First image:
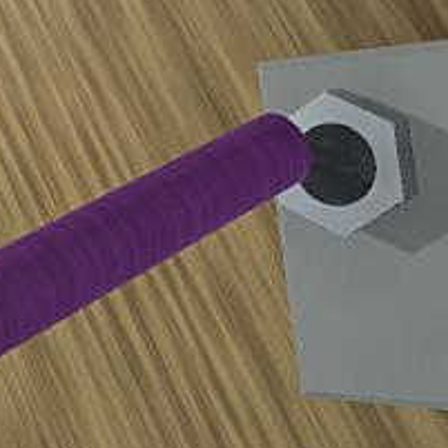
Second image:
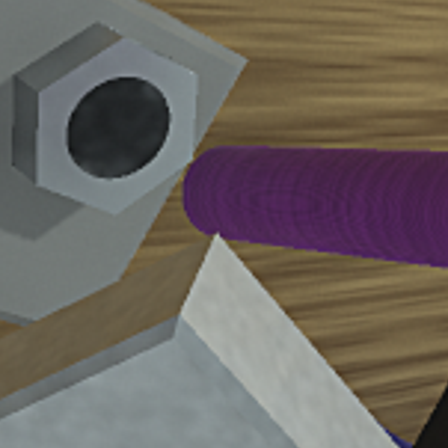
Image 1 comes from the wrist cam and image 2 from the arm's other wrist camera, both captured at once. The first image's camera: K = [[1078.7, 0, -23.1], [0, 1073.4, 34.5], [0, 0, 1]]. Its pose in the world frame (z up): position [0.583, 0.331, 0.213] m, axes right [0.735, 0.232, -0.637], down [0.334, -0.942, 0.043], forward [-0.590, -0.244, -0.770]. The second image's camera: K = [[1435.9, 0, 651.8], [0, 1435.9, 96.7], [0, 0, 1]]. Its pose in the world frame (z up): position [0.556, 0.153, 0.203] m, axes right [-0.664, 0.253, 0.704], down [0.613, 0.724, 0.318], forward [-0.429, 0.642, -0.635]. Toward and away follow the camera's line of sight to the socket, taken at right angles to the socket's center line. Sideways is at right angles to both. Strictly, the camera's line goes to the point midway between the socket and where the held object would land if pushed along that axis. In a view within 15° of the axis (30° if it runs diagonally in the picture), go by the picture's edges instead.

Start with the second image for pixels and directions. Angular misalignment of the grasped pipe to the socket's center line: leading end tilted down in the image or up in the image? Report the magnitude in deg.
13° down
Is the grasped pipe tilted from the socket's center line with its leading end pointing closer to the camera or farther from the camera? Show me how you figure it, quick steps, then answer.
Leading end at (226, 191)
50 mm back along its center line: (426, 207)
If it were straight, that would be at (442, 342)
The difference has a component of 73.0 px closer to the camera
At about 5.86 px/mm, that's 73.0 / 5.86 = 12.5 mm
Its tail end leans asin(12.5 / 50) = 14° that way, so its leading end points farther from the camera
Final answer: farther
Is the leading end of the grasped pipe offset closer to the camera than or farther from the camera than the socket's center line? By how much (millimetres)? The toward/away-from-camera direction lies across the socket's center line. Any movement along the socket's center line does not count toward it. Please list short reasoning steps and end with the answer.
The second image: leading end at (226, 191), socket at (119, 128)
The first image: leading end at (279, 148), socket at (333, 164)
Let g be the gap along the axis, d the offset away from the second image's camera, and s the offset downward in the second image
s ≈ -1.3 mm
In the second image it looks 16.8 mm out along the axis: 0.55 g + 0.83 d = 16.8
In the first image it looks 7.5 mm out along the axis: 0.39 g - 0.4 d - 0.83 s = 7.5
Solving: g = 22.2 mm, d = 5.6 mm
Final answer: 5.6 mm farther
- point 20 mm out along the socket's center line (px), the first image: (290, 179)
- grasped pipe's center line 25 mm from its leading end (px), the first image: (183, 200)
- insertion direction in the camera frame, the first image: [0.64, -0.04, 0.77]
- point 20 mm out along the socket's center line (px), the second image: (186, 175)
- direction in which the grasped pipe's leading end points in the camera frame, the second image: [-0.68, 0.01, 0.73]
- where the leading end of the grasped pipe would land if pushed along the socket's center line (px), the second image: (151, 139)
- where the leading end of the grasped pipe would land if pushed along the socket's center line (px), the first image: (327, 134)
